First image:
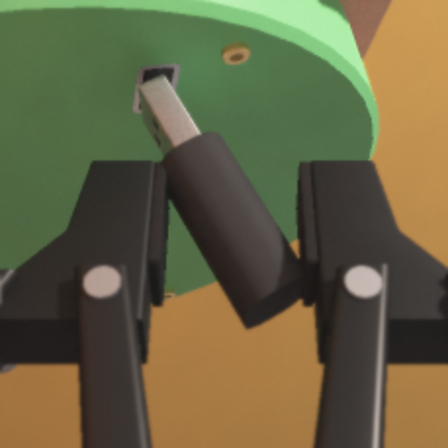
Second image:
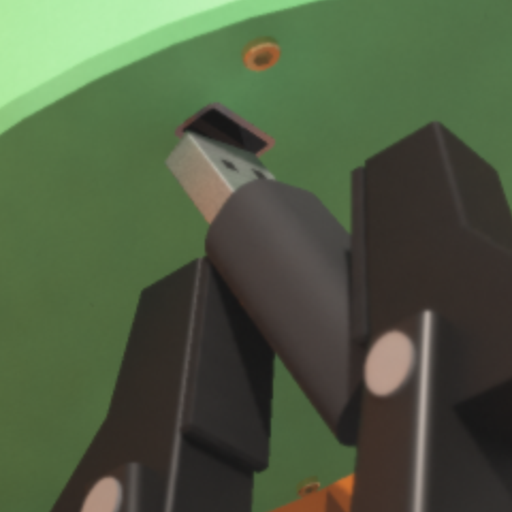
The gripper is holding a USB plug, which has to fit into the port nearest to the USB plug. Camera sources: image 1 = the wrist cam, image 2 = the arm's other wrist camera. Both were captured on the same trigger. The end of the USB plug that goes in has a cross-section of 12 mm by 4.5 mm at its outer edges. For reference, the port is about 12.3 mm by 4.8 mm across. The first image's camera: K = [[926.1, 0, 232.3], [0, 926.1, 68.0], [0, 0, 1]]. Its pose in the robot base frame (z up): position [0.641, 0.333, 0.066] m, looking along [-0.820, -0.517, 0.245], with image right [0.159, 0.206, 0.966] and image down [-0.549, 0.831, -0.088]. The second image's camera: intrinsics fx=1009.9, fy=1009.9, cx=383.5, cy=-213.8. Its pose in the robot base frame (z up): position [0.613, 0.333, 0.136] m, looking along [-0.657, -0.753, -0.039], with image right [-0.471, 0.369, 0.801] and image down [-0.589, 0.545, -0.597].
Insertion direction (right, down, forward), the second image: [-0.37, -0.54, 0.75]
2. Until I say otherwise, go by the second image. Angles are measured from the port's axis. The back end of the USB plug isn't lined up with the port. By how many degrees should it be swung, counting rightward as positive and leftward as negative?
-15.9°
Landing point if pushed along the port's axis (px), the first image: (149, 80)
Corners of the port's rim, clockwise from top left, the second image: (180, 130), (212, 106), (269, 143), (239, 165)
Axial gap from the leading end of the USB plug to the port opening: 3.3 mm
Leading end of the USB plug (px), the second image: (210, 157)
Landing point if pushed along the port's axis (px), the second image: (203, 134)
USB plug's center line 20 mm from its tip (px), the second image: (300, 271)
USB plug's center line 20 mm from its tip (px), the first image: (215, 202)
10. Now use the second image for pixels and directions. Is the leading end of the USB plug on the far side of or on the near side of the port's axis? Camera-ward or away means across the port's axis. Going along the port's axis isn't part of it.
Near side
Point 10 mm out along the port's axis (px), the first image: (166, 143)
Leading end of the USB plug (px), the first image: (152, 97)
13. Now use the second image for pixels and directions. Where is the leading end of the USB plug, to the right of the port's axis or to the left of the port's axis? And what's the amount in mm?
2.5 mm left
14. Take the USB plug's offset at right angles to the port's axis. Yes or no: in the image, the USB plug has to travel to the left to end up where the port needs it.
No
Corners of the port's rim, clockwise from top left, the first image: (144, 69), (174, 66), (166, 107), (138, 110)
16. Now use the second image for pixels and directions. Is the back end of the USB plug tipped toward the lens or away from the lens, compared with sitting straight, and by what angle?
Toward the lens, 9.1°
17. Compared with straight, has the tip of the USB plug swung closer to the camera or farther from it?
farther
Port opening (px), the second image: (226, 137)
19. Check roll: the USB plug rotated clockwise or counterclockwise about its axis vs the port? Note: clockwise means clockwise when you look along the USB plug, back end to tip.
Counterclockwise
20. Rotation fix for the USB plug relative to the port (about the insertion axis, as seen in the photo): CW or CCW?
CW
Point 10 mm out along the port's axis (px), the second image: (248, 207)
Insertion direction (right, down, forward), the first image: [-0.21, -0.83, 0.52]
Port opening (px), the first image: (155, 89)
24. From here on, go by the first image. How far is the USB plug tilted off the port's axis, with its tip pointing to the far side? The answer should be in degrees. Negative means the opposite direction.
-2.5
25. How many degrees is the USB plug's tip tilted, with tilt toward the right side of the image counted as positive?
-18.1°
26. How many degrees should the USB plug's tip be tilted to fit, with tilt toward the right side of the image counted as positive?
18.1°
